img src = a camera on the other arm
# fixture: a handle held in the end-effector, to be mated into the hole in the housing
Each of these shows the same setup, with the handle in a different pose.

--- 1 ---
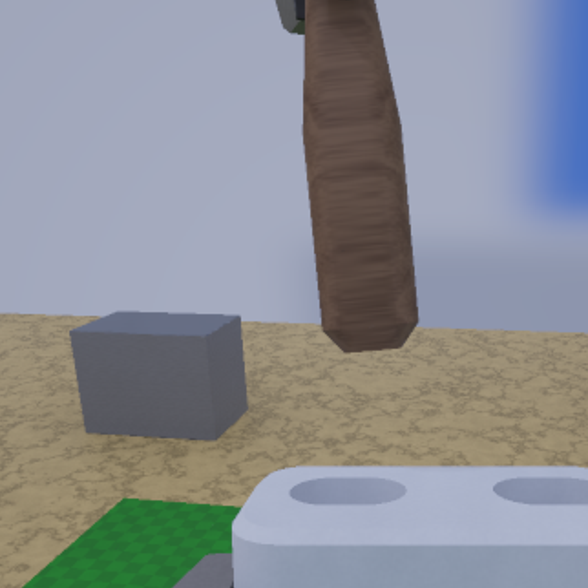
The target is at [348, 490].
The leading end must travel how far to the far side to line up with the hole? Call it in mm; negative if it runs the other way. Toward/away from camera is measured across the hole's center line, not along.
-3.2

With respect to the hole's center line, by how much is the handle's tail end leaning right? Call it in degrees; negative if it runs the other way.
-5

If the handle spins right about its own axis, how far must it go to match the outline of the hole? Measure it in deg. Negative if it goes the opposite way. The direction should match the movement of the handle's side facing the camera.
1

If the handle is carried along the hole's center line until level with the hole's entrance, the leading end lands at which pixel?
[373, 483]

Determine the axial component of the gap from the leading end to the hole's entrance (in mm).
23.1

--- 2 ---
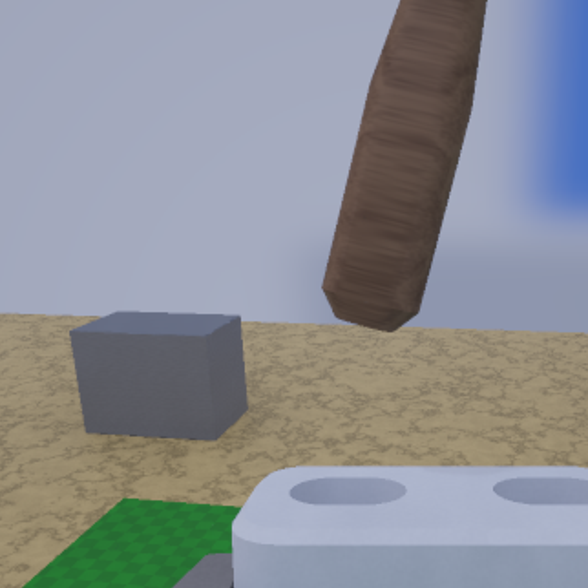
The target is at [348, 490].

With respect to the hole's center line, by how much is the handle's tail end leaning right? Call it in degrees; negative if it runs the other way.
14

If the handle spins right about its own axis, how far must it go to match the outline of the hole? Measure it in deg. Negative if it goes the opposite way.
10

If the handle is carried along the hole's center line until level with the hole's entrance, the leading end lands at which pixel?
[366, 490]

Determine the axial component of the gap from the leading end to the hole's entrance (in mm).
27.7

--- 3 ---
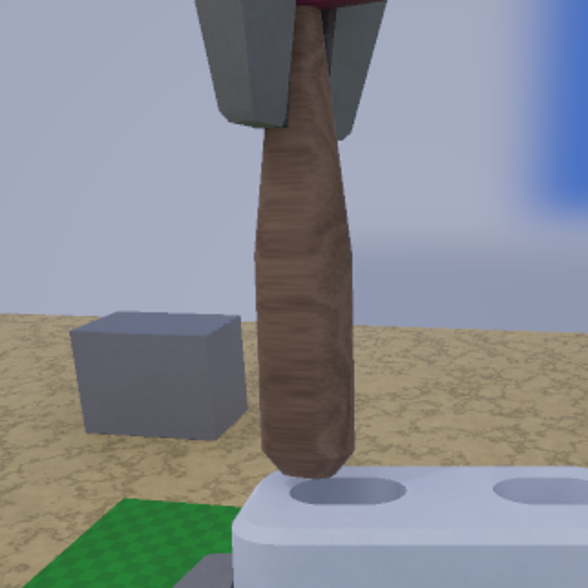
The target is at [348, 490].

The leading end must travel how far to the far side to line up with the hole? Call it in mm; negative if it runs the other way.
-1.3

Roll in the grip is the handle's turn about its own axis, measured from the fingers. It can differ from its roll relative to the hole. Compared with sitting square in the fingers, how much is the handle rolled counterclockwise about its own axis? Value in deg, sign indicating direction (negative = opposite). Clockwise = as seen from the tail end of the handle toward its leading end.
14

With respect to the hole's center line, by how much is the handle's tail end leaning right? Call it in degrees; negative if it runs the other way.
0

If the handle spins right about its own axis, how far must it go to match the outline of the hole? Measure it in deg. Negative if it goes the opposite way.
22

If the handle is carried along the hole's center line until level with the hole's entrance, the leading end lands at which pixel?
[309, 489]

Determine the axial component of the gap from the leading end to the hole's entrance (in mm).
3.0

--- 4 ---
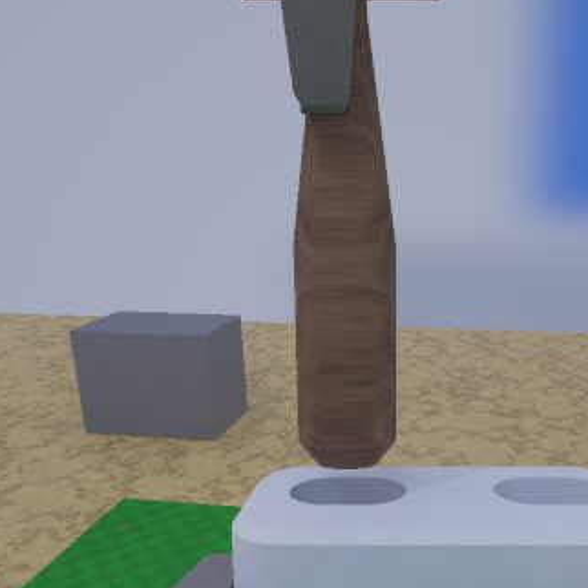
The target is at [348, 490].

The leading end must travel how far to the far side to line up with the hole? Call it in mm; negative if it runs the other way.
0.0

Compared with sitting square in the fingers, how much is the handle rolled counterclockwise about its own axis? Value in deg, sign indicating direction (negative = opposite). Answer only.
0

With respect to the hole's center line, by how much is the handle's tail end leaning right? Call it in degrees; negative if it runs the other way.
0

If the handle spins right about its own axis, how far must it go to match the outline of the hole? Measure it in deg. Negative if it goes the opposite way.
0

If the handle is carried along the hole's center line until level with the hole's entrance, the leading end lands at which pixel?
[348, 490]

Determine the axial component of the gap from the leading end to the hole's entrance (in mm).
4.7

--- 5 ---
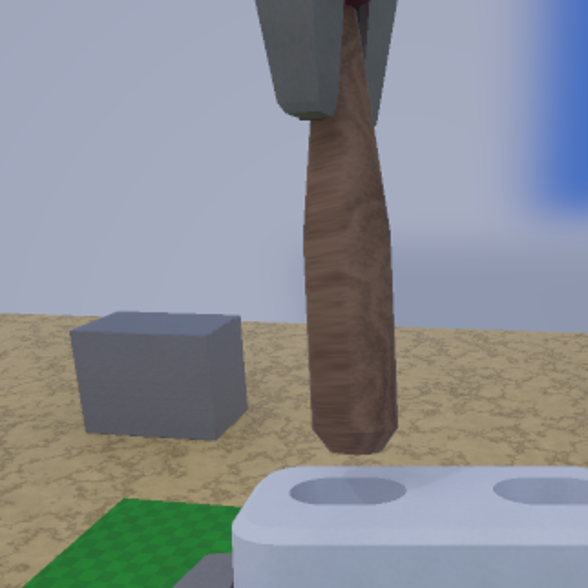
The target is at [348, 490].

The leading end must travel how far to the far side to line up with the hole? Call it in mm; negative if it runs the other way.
-1.7

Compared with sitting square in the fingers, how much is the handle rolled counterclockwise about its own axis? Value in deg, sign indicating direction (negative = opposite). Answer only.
-20

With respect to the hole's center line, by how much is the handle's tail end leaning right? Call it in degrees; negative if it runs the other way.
-2

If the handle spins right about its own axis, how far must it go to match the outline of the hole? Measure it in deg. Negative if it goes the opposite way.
41

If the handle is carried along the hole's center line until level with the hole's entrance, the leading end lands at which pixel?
[356, 486]

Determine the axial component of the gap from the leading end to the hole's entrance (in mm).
6.3

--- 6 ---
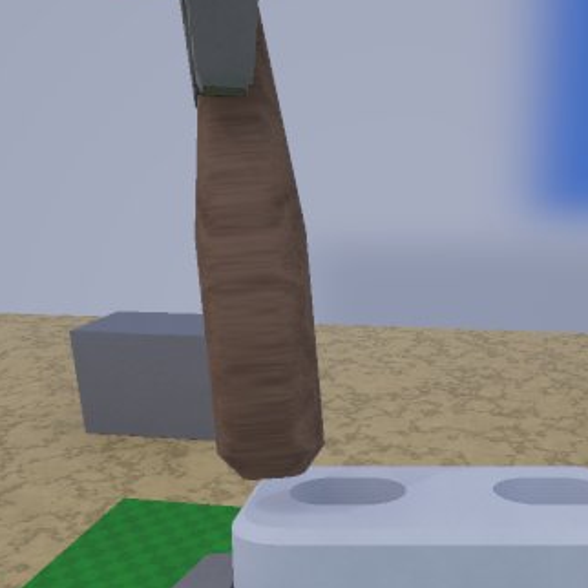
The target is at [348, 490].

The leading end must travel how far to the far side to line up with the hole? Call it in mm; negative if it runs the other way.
8.8

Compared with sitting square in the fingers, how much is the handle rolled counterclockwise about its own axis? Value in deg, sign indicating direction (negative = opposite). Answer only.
-19

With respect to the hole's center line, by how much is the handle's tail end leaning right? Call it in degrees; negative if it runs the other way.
-4

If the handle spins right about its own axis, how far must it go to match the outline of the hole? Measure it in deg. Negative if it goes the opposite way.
1

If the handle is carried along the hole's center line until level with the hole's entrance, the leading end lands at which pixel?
[275, 512]

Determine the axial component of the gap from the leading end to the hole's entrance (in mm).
6.2

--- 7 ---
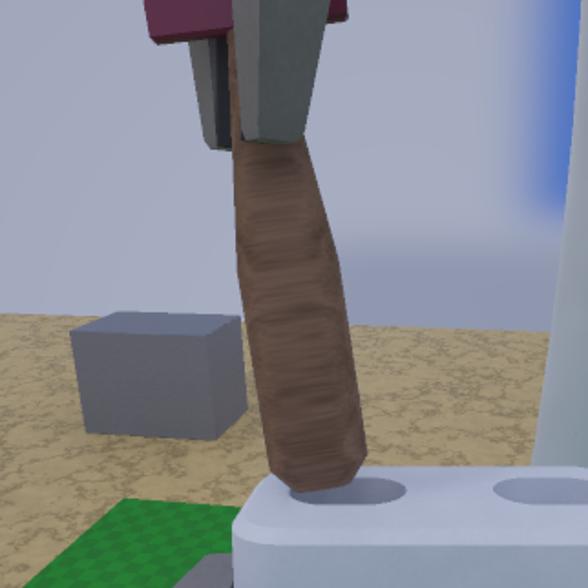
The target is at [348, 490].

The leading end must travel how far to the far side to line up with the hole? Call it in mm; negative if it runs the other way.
2.1

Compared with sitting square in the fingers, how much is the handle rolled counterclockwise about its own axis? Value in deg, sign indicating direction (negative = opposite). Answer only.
-29

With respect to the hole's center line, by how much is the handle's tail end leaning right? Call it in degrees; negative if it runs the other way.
-8

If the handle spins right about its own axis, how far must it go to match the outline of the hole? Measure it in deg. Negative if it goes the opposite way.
-4

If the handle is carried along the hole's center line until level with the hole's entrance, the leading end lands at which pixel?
[322, 495]

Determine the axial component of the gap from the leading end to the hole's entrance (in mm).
1.7

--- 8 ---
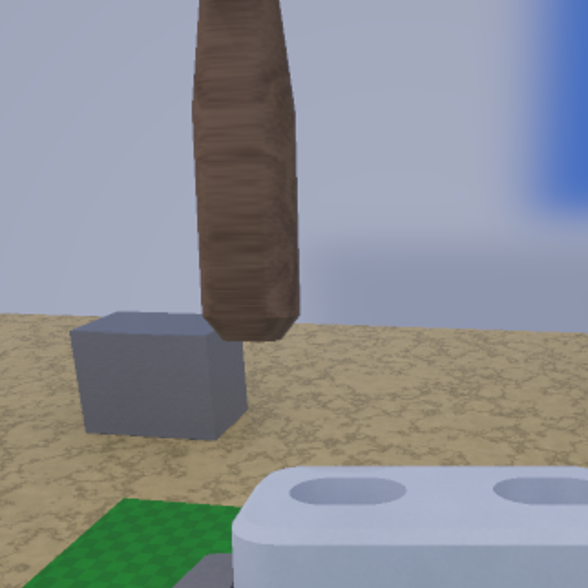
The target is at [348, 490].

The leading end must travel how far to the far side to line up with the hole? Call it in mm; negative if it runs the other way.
-4.6

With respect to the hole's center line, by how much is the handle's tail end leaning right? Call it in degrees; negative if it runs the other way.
0

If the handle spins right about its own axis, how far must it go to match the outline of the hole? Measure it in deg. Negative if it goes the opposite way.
10

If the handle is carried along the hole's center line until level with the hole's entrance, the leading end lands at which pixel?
[257, 486]

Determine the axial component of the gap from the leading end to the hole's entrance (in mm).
25.0
